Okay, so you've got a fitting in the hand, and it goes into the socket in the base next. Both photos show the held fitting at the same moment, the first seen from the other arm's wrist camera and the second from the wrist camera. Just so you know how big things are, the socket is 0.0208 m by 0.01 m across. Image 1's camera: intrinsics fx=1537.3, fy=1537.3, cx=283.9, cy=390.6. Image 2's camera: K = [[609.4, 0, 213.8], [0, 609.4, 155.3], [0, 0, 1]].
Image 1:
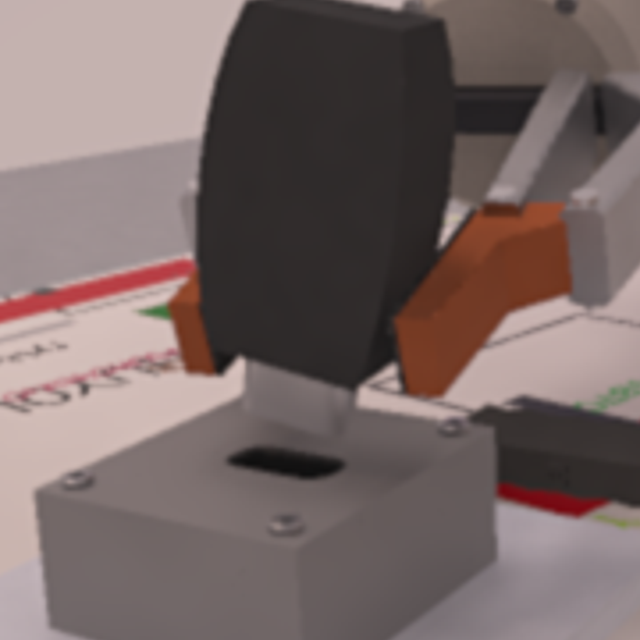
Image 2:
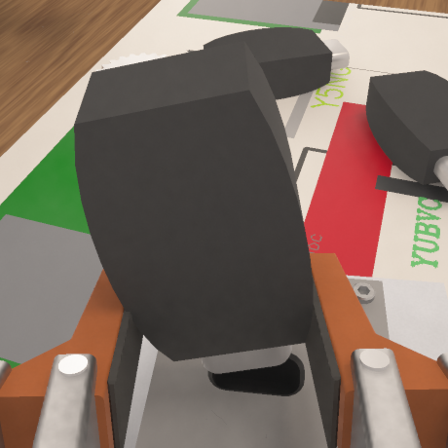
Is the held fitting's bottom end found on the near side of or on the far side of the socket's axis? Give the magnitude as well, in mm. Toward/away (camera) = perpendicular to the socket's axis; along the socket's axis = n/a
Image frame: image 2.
near side, 1 mm
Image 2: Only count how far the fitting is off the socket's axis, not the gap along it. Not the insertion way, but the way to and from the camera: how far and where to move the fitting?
1 mm farther from the camera
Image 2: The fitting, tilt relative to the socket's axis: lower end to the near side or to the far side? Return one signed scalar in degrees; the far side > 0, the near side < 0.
0
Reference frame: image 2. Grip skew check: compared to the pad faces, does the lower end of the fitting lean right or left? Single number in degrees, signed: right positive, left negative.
+11
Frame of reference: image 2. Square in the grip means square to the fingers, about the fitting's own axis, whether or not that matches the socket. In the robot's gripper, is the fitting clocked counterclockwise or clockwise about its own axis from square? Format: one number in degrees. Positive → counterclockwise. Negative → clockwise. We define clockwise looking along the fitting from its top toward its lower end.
0
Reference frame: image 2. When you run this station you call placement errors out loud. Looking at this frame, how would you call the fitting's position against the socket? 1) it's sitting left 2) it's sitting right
1
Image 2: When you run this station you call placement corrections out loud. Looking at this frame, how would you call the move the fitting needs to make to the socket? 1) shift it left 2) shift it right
2
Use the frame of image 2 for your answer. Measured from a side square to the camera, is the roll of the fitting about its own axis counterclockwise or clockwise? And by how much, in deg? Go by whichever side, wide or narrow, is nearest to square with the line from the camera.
clockwise, 12°
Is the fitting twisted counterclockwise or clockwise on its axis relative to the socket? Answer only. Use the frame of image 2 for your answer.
counterclockwise
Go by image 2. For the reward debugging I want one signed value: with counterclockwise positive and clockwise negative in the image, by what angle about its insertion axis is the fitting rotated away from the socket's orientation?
8°
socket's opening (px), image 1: (285, 462)
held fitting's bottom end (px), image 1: (297, 415)
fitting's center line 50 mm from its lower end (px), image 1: (330, 139)
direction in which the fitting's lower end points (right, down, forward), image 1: [-0.10, 0.91, 0.40]
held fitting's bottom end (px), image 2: (246, 351)
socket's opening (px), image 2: (256, 370)
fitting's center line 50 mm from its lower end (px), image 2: (194, 182)
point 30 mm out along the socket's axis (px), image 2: (259, 285)
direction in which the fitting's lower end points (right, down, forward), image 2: [0.22, 0.79, 0.57]
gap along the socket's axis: 9 mm
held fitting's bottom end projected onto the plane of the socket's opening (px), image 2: (246, 374)
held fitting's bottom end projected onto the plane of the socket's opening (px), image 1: (299, 462)
